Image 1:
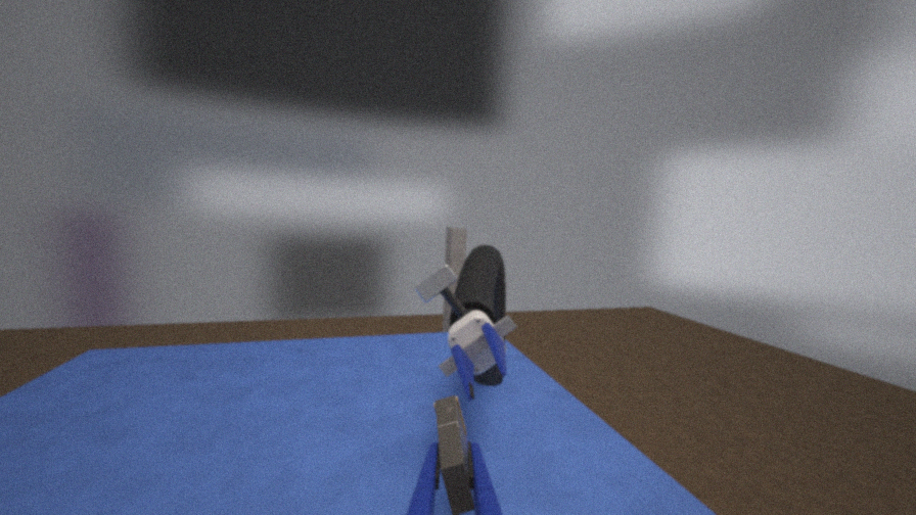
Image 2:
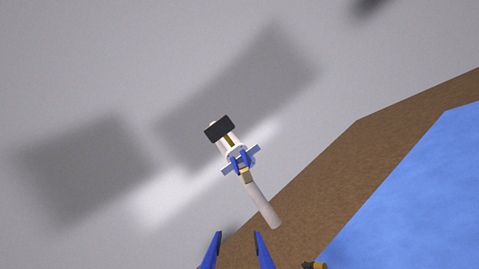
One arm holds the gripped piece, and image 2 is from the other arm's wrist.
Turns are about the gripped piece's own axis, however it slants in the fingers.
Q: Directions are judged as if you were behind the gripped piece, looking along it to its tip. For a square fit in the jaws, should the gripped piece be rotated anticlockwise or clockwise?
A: Clockwise
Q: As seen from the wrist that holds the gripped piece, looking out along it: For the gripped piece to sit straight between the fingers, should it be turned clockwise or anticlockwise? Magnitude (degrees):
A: 15° clockwise
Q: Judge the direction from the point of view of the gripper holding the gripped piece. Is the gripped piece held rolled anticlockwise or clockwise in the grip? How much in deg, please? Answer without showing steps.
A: 15° anticlockwise
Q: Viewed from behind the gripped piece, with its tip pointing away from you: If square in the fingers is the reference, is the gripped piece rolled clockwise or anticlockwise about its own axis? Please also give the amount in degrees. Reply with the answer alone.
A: 15° anticlockwise
